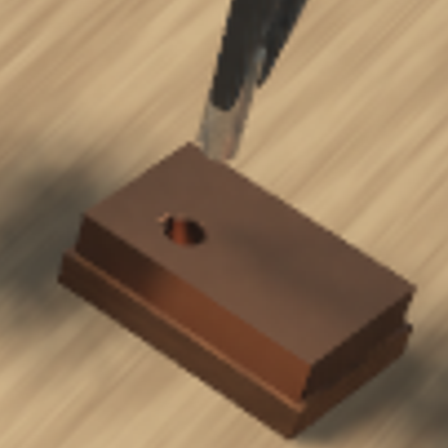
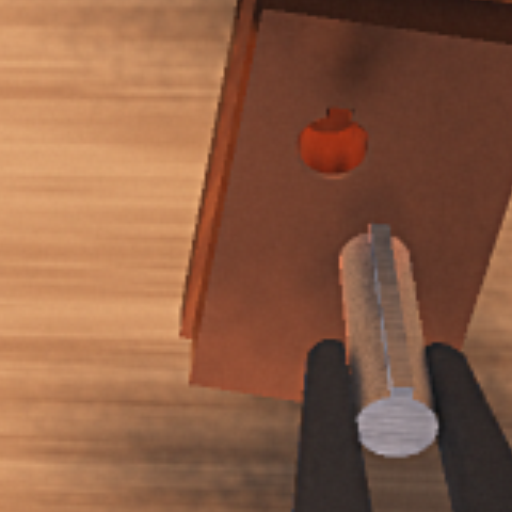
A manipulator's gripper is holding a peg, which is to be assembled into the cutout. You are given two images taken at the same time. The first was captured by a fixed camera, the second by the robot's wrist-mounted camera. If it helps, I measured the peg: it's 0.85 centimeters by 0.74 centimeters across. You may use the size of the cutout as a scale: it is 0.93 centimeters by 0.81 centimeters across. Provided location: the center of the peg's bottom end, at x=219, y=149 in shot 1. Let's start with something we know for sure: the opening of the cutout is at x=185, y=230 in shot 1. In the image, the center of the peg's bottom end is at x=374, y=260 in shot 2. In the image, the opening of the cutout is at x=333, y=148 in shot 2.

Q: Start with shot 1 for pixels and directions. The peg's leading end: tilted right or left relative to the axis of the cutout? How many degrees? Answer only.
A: 0°
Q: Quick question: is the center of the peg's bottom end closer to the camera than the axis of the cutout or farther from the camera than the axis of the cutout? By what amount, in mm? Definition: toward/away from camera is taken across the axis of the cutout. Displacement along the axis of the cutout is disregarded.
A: 3 mm farther
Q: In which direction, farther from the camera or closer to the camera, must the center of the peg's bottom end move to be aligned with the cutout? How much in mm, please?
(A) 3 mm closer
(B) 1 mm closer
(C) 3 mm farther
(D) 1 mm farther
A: A
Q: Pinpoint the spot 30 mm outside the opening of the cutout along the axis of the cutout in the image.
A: x=217, y=113
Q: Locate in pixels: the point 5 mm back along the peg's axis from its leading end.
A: x=224, y=129
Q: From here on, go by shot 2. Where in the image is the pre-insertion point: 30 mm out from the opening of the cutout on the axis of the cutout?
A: x=350, y=316
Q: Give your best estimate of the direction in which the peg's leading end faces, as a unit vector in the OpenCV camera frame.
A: [0.09, -0.48, 0.87]
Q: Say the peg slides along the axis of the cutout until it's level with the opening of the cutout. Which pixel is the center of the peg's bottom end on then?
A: x=360, y=156
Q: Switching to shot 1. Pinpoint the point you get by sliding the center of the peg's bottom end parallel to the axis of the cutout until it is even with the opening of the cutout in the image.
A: x=198, y=224
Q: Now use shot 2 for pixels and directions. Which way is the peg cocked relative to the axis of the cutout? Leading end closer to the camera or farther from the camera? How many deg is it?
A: 0°
